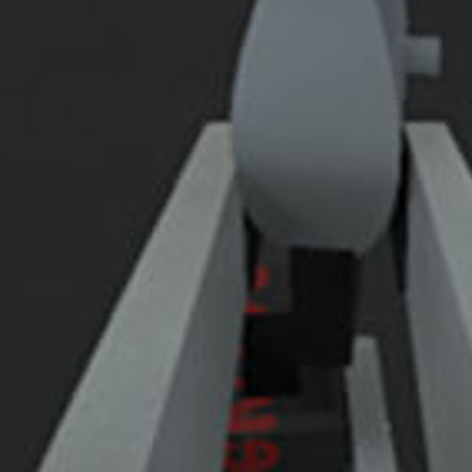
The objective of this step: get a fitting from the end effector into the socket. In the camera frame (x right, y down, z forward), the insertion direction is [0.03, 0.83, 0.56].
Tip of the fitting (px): [328, 325]
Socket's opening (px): [269, 353]
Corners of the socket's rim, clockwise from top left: [239, 313], [295, 310], [302, 396], [241, 399]
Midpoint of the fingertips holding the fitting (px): [325, 170]
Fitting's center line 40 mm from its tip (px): [326, 67]
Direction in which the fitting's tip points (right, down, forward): [0.03, 0.83, 0.56]
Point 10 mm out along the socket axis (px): [266, 301]
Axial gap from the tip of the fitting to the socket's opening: 2 mm
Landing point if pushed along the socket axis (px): [328, 337]
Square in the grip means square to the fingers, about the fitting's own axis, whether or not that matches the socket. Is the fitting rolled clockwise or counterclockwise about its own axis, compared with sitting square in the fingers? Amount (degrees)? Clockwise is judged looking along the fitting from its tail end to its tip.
Clockwise, 6°
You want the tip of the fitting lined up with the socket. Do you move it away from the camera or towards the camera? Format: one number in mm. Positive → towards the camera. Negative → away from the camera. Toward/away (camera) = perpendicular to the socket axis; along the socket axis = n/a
3
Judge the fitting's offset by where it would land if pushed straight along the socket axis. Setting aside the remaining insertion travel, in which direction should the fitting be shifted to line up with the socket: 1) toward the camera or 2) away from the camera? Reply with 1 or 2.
1
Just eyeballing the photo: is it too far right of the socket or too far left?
It's too far right.
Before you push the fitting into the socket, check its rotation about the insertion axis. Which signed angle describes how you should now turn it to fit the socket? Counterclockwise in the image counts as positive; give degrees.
+11°
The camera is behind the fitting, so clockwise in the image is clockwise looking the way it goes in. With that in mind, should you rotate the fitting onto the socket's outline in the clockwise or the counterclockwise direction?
Rotate it in the counterclockwise direction.
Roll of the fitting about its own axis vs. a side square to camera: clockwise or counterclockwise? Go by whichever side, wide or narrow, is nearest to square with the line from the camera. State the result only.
Clockwise
